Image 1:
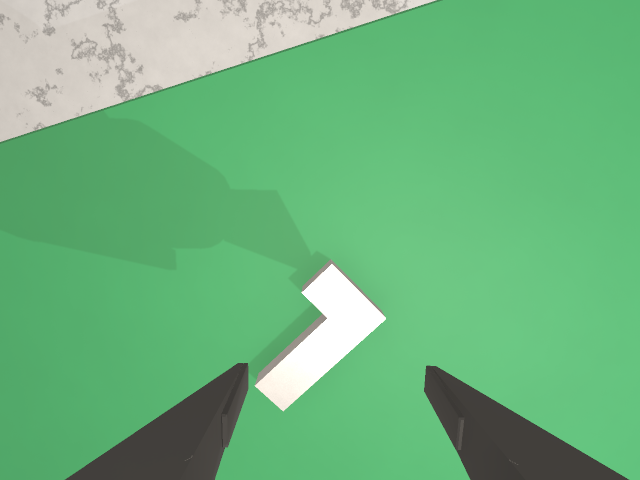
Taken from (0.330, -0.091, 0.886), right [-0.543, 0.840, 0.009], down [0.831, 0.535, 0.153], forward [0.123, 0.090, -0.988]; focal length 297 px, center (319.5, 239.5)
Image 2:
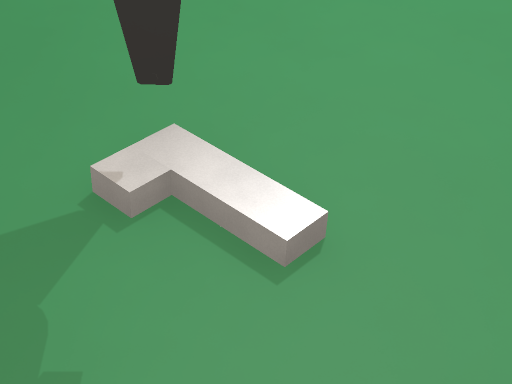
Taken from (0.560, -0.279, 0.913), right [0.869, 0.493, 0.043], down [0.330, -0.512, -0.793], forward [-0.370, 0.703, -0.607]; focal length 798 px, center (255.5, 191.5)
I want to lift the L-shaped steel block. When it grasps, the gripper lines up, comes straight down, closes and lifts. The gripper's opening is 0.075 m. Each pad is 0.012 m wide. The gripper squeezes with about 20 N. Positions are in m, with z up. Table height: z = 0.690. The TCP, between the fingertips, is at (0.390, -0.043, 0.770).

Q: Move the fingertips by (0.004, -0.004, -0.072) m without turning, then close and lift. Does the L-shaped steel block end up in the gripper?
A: No
